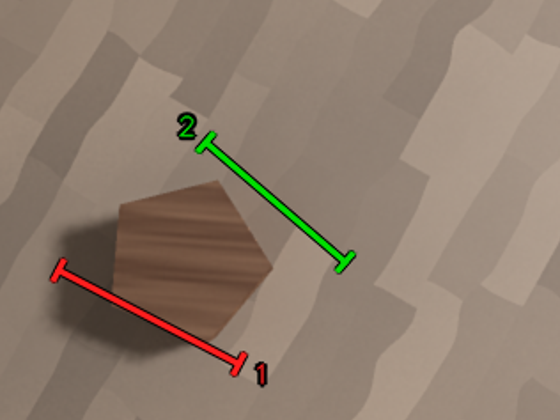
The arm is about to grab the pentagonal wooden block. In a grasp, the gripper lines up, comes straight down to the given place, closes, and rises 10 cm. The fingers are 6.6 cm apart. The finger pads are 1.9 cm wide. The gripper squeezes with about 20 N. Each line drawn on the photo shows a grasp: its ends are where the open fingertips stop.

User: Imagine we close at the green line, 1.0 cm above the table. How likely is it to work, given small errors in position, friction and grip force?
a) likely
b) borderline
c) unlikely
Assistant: c
